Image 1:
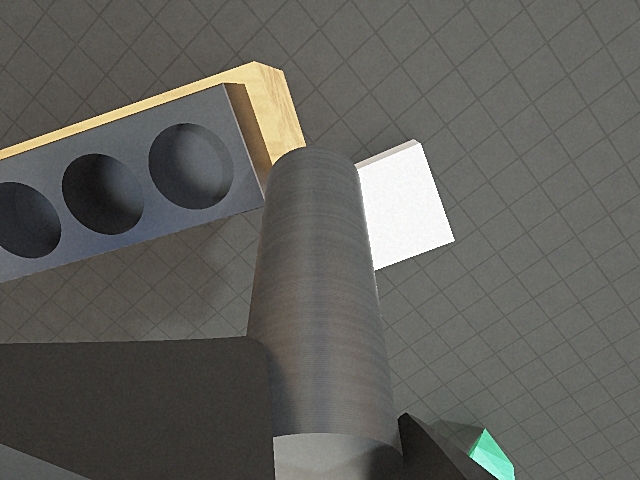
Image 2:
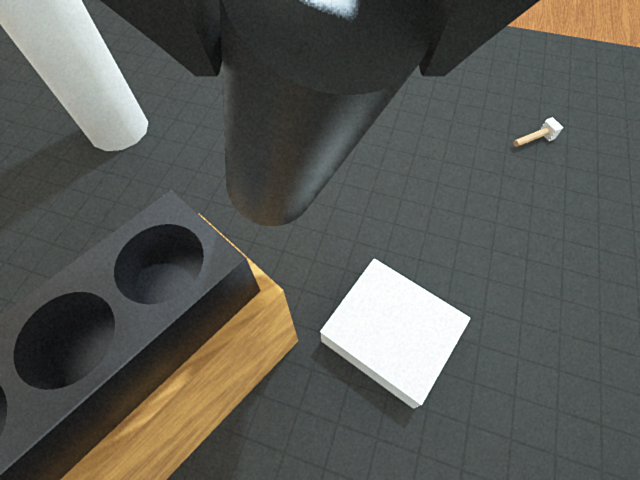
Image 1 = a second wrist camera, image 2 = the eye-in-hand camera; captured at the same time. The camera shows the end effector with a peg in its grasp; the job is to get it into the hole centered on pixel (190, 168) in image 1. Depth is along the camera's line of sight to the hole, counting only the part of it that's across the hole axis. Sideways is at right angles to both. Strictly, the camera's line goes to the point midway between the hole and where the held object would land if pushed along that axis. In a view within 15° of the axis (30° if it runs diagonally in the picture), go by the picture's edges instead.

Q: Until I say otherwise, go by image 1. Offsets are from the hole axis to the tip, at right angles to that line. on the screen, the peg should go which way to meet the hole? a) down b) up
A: b

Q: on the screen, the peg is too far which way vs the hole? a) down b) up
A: a

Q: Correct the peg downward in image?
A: No

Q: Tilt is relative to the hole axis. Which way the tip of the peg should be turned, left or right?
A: It should be turned to the right.

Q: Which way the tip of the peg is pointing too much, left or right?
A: It points too much to the left.

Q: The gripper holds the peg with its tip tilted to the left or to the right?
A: The tip is tilted to the left.

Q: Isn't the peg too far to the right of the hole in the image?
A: Yes

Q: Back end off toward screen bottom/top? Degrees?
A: Toward screen bottom, 23°
